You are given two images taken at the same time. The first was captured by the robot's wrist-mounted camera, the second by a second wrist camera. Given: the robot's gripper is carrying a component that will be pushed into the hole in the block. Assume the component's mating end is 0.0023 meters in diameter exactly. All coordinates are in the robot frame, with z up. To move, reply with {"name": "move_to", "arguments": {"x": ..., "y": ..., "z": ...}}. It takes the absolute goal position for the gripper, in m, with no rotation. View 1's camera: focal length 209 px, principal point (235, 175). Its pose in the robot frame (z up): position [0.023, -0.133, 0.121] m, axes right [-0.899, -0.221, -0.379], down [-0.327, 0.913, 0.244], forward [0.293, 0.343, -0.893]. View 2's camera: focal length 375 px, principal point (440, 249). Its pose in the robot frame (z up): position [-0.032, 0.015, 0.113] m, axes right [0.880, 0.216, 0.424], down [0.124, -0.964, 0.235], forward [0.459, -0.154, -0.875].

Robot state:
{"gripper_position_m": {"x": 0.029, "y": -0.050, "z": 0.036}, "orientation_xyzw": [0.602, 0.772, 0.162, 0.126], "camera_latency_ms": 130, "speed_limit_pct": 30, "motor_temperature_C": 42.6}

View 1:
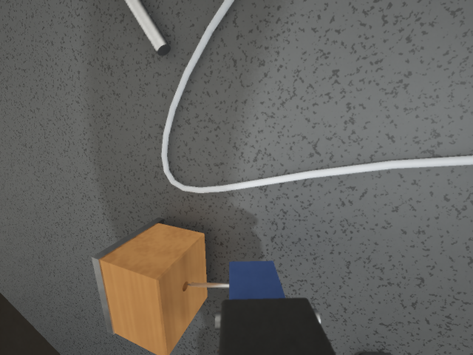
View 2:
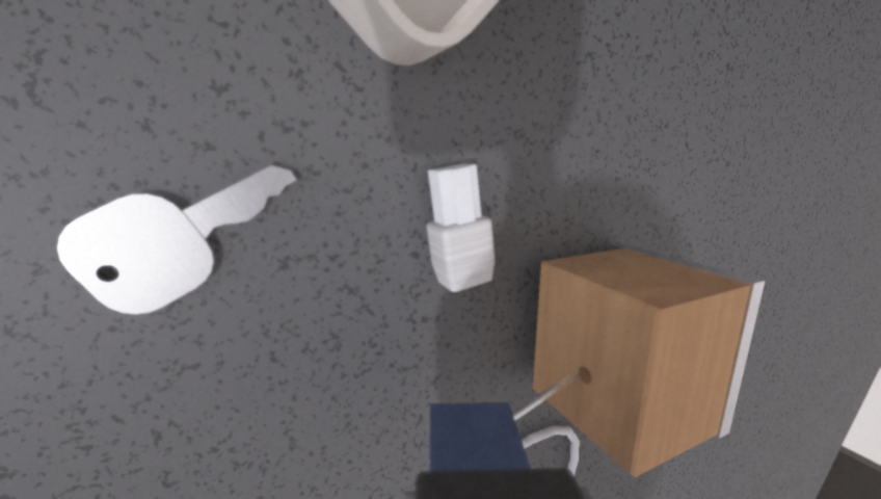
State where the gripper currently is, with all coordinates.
{"x": 0.029, "y": -0.050, "z": 0.036}
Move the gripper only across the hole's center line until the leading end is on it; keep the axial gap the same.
{"name": "move_to", "arguments": {"x": 0.029, "y": -0.050, "z": 0.038}}
